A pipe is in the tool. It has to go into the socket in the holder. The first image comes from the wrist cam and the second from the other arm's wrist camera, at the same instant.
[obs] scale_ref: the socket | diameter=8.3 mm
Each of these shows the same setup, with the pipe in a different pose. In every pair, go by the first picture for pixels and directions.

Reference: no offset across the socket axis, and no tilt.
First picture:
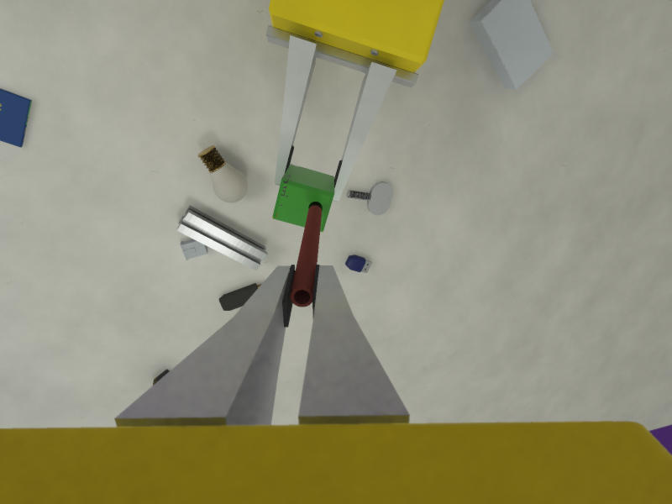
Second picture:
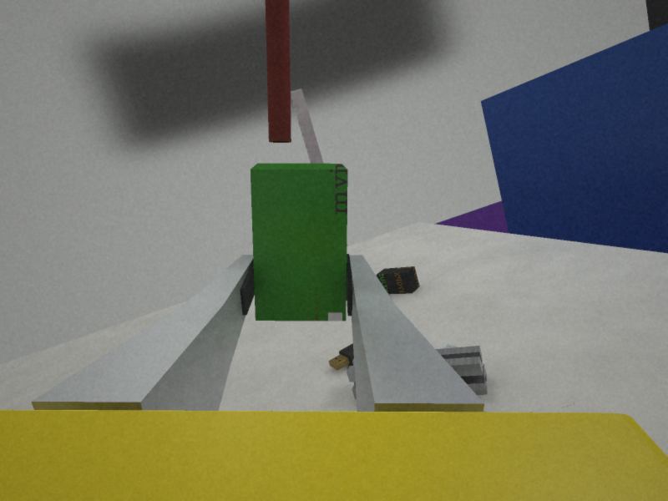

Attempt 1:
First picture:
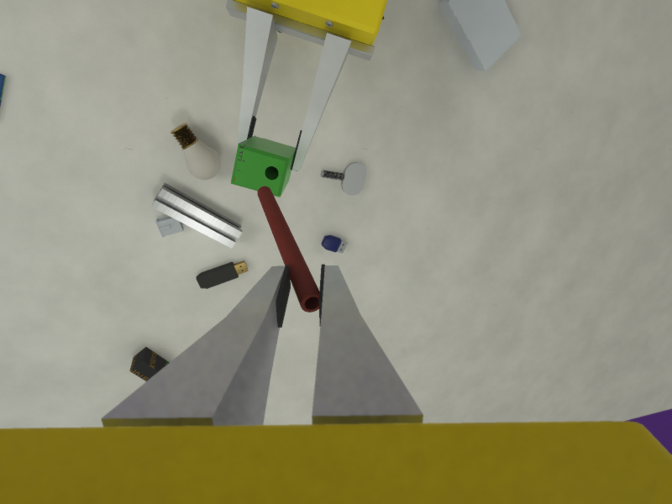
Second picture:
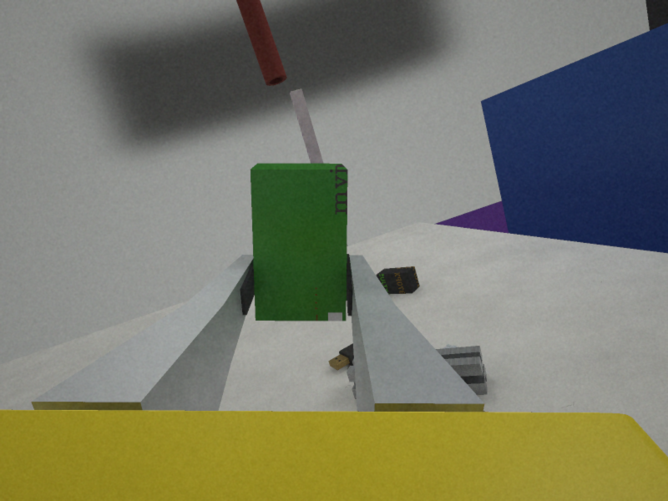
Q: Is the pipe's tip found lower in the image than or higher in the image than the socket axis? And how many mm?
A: 5.4 mm lower
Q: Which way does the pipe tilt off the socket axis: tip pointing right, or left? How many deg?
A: 18° left
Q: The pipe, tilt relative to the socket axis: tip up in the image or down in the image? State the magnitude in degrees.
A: 9° up
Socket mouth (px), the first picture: (271, 173)
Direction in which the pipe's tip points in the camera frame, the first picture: [-0.31, -0.48, 0.82]

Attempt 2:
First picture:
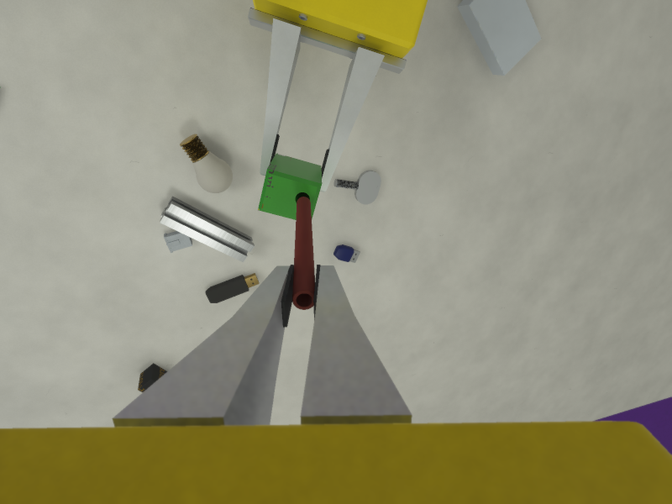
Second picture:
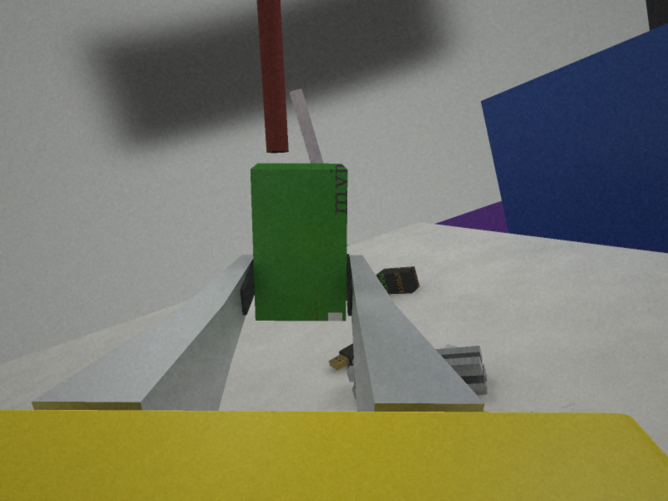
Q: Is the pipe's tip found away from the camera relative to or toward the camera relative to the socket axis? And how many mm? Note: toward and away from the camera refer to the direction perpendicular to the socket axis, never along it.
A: 1.0 mm away
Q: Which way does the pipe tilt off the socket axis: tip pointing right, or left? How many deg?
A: 2° left
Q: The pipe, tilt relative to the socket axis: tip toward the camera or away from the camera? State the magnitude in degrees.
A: 2° toward
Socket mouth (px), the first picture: (302, 199)
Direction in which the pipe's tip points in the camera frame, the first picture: [-0.07, -0.42, 0.90]

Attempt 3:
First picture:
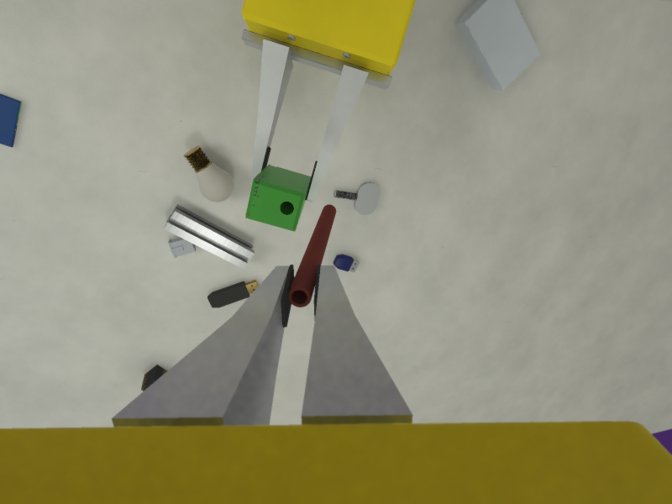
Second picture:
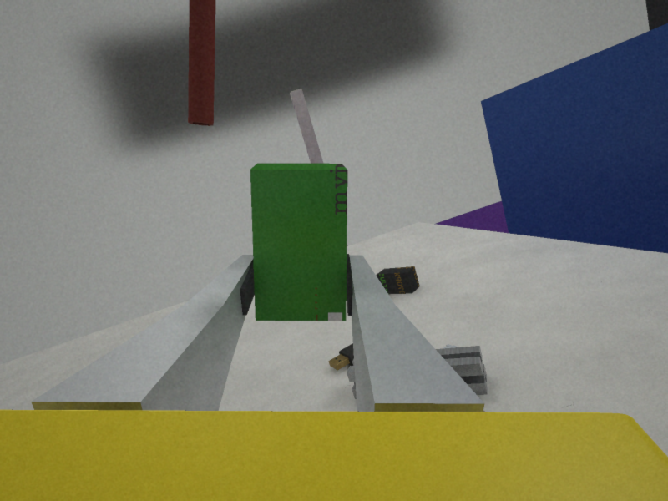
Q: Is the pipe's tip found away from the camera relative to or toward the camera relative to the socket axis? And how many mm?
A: 9.5 mm toward
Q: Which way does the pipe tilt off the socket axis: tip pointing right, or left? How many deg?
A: 4° right
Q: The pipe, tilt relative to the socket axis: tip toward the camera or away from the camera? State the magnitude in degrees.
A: 1° toward
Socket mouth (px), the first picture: (286, 208)
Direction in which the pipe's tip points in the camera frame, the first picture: [0.09, -0.37, 0.93]
